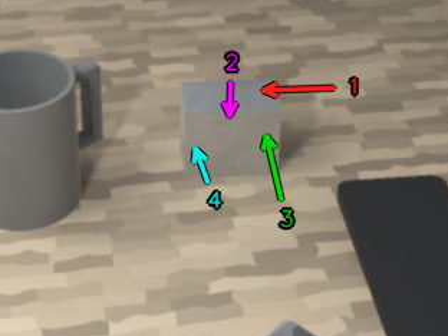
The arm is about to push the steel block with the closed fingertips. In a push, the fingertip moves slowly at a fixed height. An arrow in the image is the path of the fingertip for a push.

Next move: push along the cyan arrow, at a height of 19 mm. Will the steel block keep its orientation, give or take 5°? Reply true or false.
false
